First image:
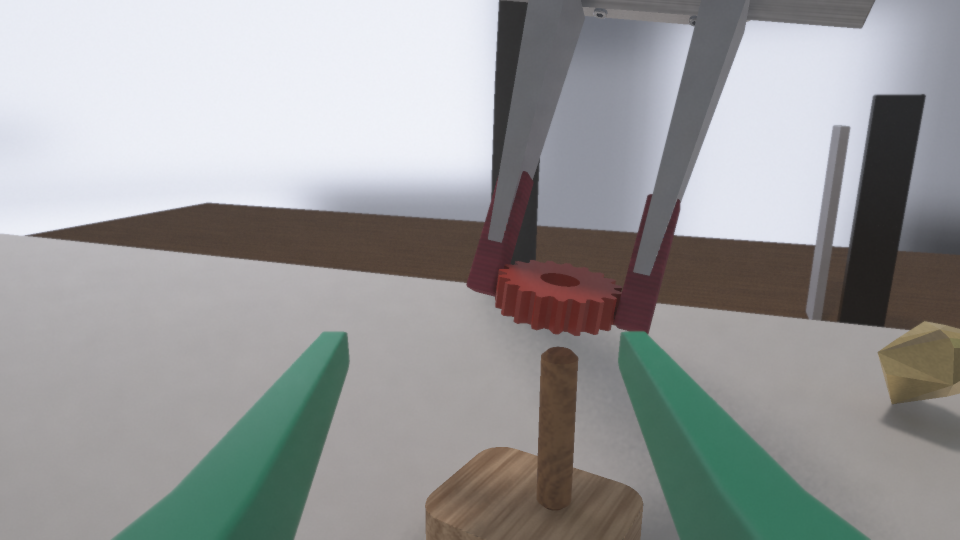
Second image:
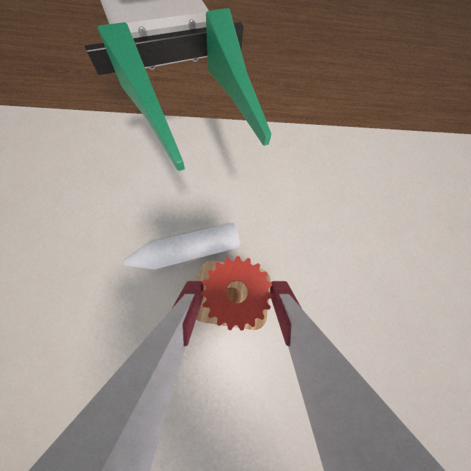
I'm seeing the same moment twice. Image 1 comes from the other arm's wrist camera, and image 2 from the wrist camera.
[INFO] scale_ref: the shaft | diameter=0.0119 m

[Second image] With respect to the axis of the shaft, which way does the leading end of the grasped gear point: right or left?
right

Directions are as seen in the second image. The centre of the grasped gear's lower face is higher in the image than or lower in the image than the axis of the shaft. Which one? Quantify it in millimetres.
3 mm higher

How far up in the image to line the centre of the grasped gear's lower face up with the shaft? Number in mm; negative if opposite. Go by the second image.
-3

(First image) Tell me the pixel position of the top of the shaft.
(559, 351)

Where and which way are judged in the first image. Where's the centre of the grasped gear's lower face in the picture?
(555, 310)

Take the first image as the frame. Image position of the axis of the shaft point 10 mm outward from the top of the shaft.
(560, 321)

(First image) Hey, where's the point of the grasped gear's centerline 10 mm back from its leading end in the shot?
(560, 279)

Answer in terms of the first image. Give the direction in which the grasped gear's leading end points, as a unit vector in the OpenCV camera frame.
[-0.11, 0.94, 0.32]

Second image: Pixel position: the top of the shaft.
(232, 297)

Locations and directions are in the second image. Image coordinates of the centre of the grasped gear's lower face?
(236, 292)

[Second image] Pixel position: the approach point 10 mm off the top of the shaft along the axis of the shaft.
(233, 297)

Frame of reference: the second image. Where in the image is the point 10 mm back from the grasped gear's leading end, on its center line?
(236, 291)

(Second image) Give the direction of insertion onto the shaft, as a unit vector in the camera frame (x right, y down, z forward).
[-0.13, 0.25, 0.96]

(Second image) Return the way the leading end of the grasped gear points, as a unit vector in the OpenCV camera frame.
[0.00, 0.27, 0.96]

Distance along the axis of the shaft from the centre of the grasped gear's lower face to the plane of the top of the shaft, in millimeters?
15 mm

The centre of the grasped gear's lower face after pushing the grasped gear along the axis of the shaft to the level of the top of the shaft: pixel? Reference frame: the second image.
(234, 292)

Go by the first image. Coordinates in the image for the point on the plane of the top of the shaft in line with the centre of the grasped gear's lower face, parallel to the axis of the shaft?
(553, 354)

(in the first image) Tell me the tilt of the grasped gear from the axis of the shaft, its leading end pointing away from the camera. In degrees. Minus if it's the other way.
3

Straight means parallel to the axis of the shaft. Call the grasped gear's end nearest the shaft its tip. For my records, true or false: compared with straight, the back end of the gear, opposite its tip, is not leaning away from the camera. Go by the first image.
True
